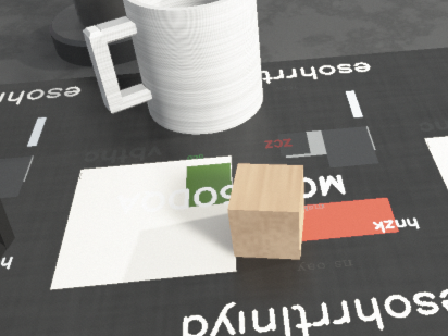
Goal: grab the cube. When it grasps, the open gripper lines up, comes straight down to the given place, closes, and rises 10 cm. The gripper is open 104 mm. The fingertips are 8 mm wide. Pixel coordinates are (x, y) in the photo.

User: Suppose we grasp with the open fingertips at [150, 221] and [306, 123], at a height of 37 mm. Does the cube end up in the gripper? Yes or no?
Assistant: No
